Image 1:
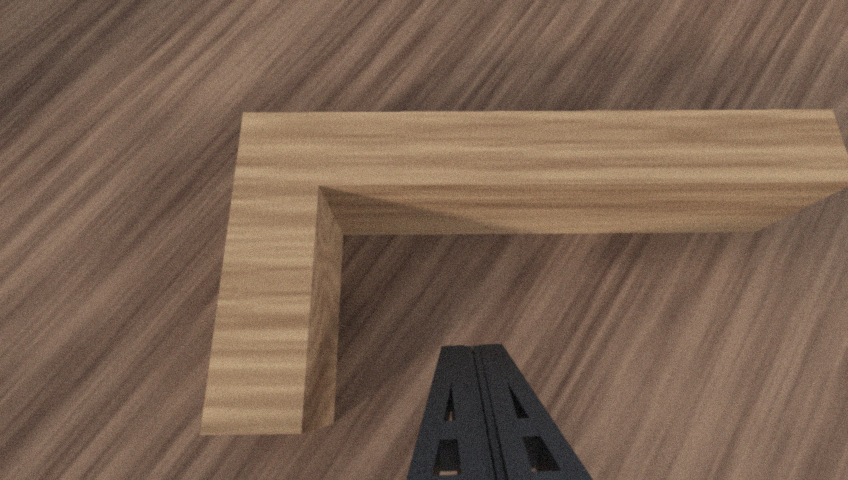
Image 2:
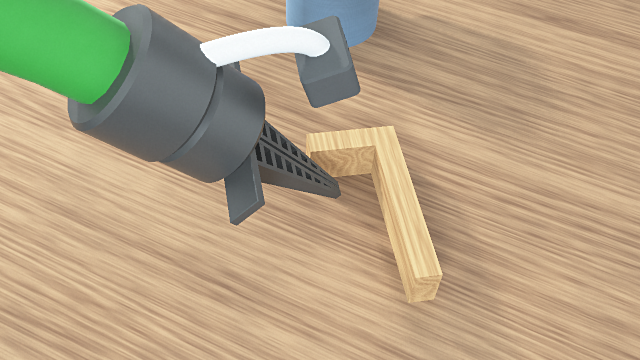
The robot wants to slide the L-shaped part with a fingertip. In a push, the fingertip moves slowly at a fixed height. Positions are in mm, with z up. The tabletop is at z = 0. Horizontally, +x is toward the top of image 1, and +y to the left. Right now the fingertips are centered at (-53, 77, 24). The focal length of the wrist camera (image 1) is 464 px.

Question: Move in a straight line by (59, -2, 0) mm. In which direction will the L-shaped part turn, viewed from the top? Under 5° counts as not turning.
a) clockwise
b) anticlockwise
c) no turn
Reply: c

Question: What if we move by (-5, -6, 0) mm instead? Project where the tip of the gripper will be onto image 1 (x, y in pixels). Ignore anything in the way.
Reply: (502, 383)
